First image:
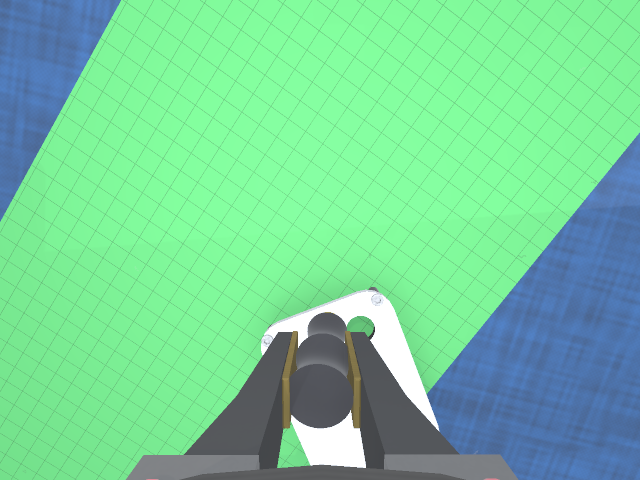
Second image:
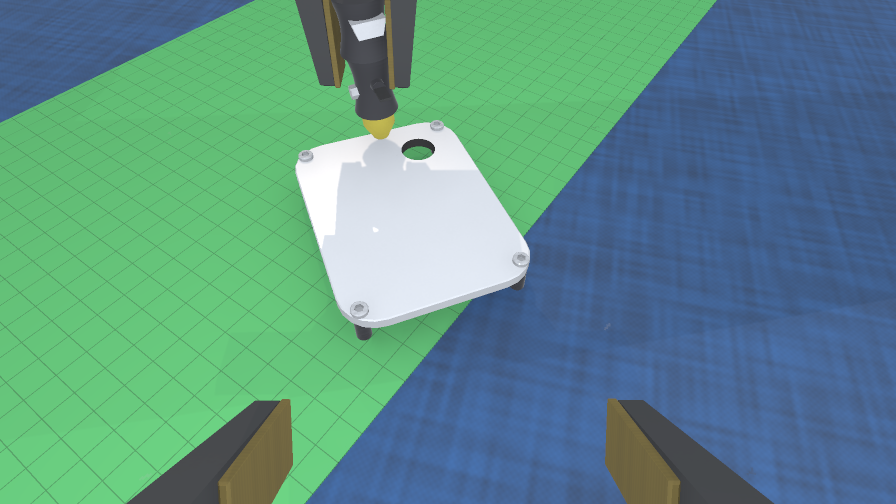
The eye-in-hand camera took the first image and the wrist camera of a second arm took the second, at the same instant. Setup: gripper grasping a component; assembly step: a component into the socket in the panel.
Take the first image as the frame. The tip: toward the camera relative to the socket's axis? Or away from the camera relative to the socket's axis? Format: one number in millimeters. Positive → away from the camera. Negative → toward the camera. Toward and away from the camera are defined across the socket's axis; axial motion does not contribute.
-7.4

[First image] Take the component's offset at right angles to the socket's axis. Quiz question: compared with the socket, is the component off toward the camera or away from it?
Toward it

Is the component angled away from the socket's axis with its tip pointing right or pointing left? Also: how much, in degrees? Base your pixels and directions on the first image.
Right, 3°

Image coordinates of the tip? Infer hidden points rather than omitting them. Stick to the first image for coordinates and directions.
(328,320)

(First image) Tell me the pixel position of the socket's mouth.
(360,329)

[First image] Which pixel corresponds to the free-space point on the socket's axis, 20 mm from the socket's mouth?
(366,350)

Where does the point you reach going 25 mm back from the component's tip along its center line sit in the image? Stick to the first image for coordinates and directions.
(325,345)

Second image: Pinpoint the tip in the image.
(381,134)

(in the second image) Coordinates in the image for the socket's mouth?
(418,149)

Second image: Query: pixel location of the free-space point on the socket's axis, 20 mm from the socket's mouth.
(416,104)

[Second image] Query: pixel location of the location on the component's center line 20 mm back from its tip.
(373,89)

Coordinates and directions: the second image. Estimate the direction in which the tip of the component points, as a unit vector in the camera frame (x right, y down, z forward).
[0.04, 0.65, 0.76]

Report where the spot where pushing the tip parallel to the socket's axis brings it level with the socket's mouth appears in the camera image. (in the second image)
(381,140)

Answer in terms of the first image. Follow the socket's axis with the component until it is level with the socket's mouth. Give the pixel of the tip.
(328,318)

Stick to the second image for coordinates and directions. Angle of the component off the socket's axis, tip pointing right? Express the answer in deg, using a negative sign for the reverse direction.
3
